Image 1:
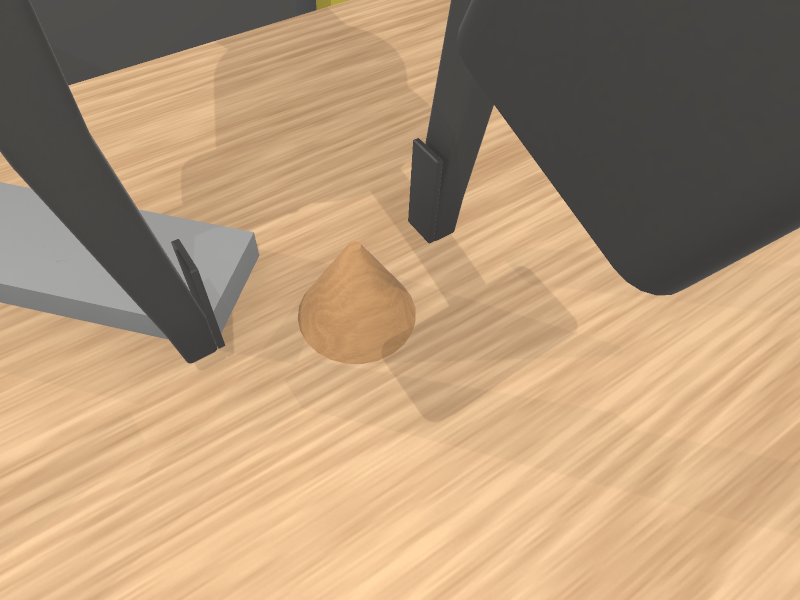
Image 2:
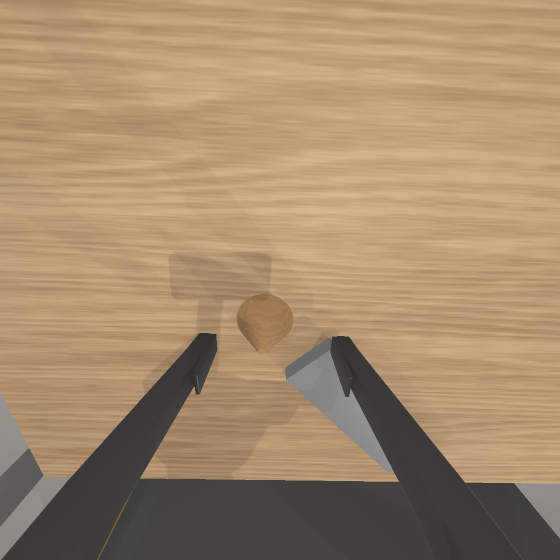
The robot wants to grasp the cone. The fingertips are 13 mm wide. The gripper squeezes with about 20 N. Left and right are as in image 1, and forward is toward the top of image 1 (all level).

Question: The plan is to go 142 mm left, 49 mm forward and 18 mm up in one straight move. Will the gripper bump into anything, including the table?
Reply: No
